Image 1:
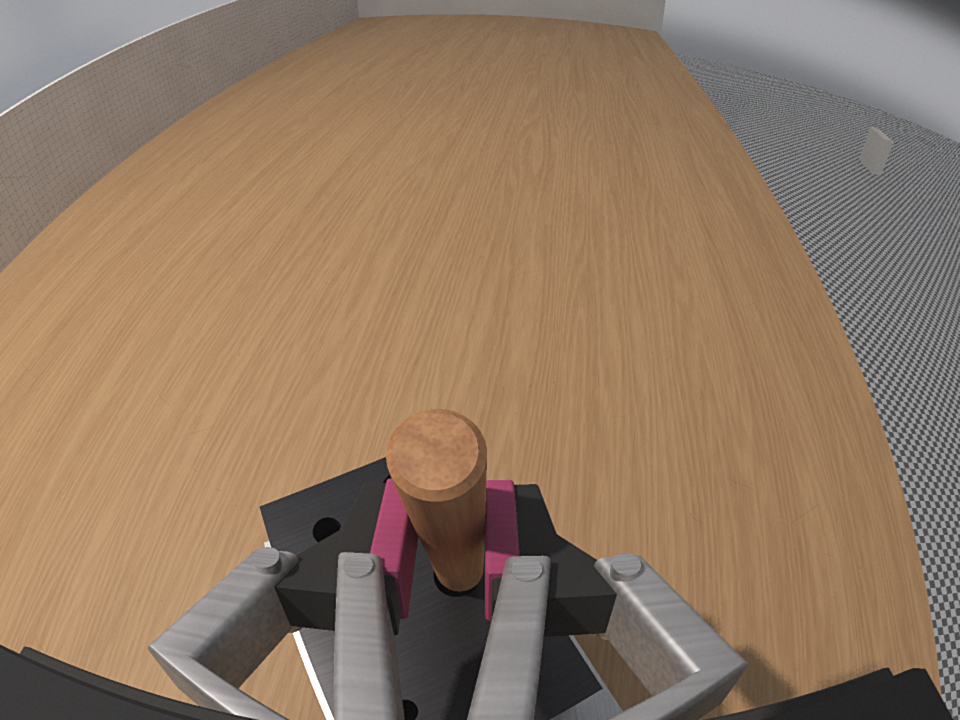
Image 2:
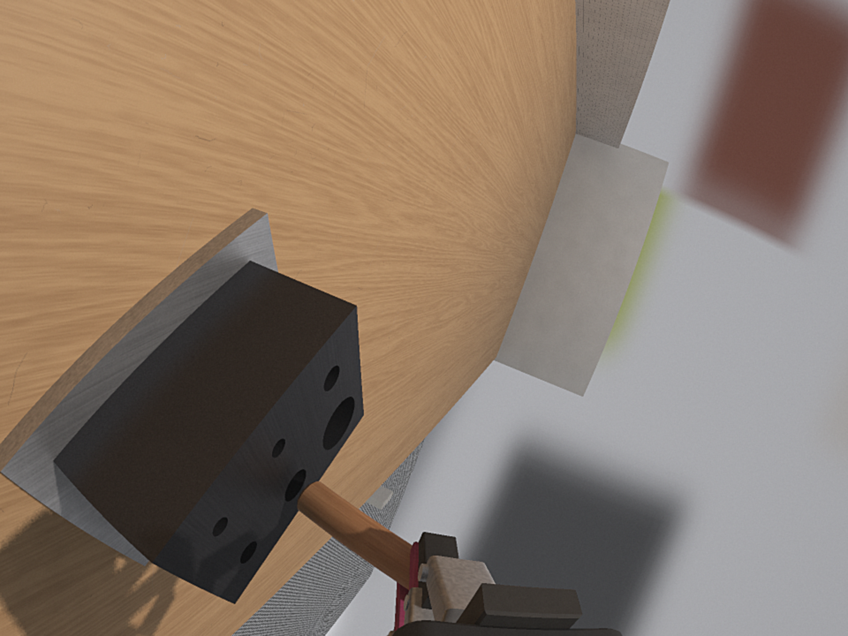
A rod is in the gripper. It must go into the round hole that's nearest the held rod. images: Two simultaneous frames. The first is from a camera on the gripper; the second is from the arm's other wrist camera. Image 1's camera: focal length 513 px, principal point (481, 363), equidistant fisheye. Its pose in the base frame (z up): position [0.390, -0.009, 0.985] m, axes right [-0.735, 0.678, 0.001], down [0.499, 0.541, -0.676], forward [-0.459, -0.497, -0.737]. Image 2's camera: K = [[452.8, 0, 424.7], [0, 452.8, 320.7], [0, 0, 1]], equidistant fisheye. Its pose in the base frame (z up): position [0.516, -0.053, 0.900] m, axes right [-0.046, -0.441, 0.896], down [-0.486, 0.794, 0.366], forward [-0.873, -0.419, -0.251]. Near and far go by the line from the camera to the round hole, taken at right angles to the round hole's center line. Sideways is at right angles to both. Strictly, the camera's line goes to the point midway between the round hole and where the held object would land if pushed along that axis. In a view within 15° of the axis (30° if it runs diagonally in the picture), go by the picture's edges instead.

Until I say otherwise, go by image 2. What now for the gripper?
Swing the rod's back end 7° up in the image and 6° away from the camera, pivoting on its tip. Shift the rod 0.6 mm up in the image and 0.8 mm towards the camera. Then guide it straight in.
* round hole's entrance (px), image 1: (456, 575)
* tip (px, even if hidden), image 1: (459, 569)
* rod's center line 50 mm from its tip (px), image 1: (449, 520)
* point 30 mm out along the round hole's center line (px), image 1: (451, 534)
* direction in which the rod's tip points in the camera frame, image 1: [0.00, 0.55, 0.84]
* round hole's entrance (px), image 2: (295, 485)
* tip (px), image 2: (307, 494)
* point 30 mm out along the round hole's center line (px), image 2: (369, 526)
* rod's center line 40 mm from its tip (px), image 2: (400, 560)
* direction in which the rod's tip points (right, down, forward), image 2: [-0.83, -0.40, 0.39]
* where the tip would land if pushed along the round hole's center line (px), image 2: (295, 487)
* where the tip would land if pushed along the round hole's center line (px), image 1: (460, 575)
